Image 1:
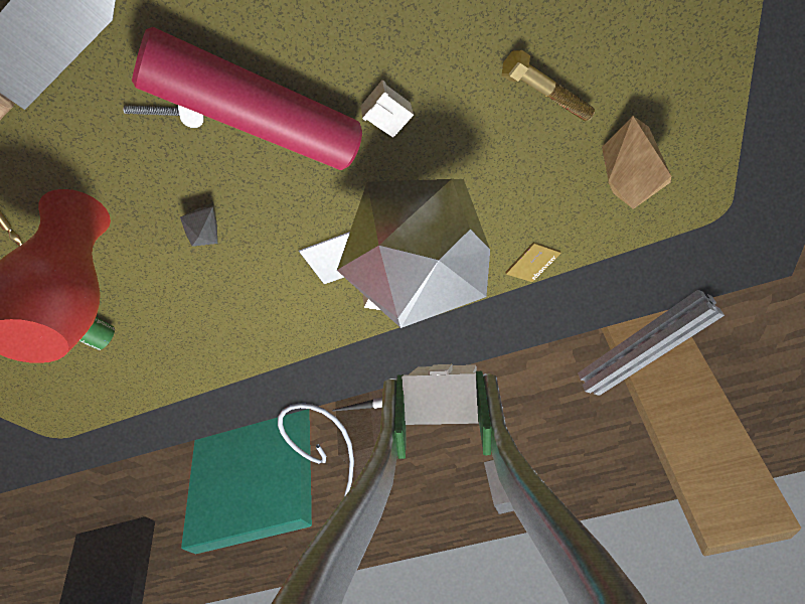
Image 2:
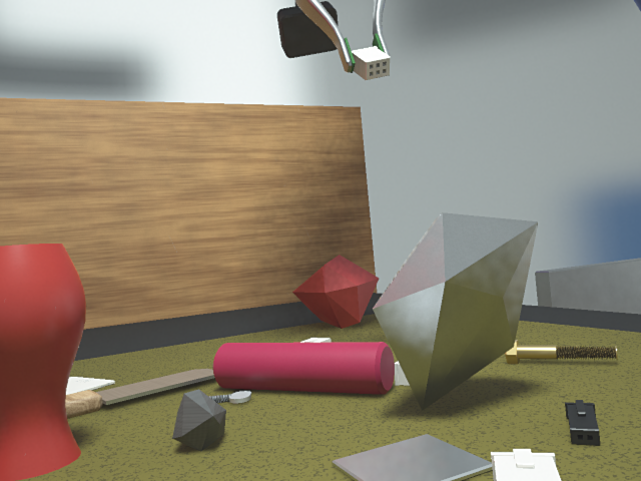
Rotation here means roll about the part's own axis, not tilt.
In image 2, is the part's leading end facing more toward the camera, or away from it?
Toward
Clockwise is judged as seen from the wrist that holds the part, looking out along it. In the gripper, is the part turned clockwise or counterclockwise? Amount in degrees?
0 degrees
